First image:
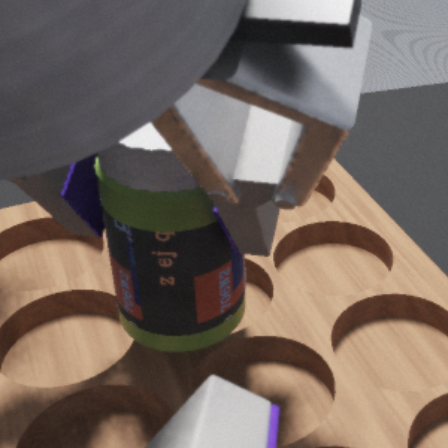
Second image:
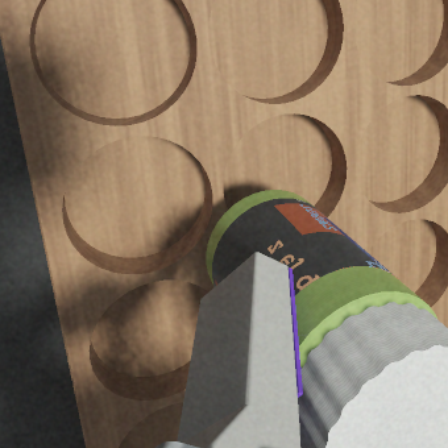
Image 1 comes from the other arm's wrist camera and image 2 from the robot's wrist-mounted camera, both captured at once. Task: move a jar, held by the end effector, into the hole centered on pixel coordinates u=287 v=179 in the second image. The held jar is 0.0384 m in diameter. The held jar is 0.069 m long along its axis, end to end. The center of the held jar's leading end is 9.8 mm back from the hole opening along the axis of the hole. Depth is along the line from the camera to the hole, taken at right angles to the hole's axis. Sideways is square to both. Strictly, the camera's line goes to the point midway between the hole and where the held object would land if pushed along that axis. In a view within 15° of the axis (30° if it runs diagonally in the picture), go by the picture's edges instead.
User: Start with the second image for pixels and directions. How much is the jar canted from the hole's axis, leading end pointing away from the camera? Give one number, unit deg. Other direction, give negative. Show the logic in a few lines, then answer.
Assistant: If it were straight, the jar would be seen about 34° from end-on
It's seen about 36° from end-on
Its tail end leans 36 - 34 = 2° away from the camera, so its leading end points towards the camera
So: -2
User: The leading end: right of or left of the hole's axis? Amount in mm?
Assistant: Left, 19.8 mm
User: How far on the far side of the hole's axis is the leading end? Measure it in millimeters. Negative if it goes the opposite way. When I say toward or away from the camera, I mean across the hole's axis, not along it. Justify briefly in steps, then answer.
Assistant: The second image: leading end at (264, 245), hole at (287, 179)
The first image: leading end at (183, 311), hole at (209, 292)
Let g be the gap along the axis, d the offset away from the second image's camera, and s the offset to the right in the second image
s ≈ -19.8 mm
In the second image it looks 7.4 mm out along the axis: 0.5 g + 0.86 d + 0.11 s = 7.4
In the first image it looks -4.8 mm out along the axis: 0.76 g - 0.41 d + 0.5 s = -4.8
Solving: g = 9.7 mm, d = 5.5 mm
So: 5.5
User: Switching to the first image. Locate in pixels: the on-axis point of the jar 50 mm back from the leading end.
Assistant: (171, 176)
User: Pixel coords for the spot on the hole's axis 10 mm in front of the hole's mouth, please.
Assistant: (206, 269)
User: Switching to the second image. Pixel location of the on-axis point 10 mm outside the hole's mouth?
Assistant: (300, 189)
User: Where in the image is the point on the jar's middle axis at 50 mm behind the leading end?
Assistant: (351, 358)
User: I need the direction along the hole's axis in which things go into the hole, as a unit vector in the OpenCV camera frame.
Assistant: [-0.31, -0.22, 0.93]
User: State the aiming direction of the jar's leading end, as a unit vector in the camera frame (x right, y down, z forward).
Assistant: [-0.34, -0.25, 0.91]
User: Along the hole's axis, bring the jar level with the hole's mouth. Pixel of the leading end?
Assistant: (254, 231)
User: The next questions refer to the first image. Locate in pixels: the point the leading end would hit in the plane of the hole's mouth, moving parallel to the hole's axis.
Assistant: (186, 333)
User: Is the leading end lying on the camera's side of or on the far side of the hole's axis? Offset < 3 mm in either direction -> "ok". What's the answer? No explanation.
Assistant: Camera's side
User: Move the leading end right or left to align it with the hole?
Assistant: Right
